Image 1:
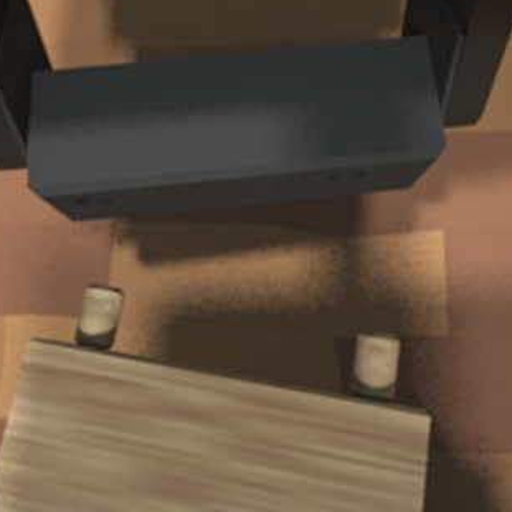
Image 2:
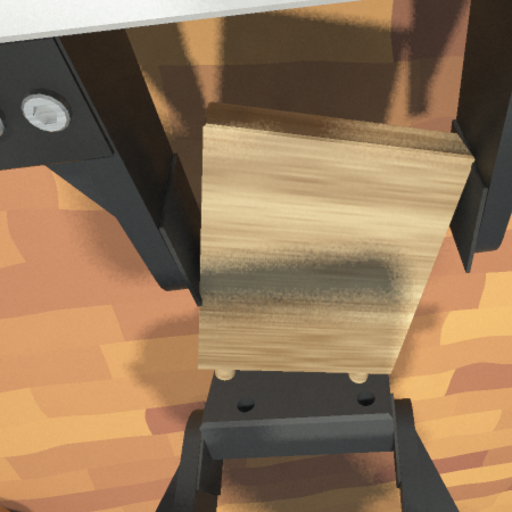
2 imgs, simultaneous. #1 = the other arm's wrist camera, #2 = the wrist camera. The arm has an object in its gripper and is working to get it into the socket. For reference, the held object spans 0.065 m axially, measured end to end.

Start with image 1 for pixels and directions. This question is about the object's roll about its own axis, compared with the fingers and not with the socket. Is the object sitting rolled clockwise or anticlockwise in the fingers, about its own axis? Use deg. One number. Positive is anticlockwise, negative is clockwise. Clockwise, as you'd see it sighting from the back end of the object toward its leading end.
+1
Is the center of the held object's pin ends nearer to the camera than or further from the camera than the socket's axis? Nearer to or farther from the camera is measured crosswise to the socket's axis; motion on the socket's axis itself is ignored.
Nearer
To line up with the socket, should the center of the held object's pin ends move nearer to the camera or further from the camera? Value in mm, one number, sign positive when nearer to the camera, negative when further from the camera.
-3.7
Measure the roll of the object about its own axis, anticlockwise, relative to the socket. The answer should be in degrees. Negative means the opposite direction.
+7
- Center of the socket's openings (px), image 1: (220, 188)
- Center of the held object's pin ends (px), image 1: (238, 309)
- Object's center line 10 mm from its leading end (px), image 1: (222, 400)
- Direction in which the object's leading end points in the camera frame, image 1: [0.17, -0.93, 0.32]
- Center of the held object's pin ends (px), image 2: (293, 375)
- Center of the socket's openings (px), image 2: (305, 401)
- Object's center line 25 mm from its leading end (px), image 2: (308, 302)
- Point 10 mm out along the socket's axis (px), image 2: (300, 377)
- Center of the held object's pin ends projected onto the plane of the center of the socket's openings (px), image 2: (301, 413)
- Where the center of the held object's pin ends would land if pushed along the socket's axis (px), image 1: (227, 181)
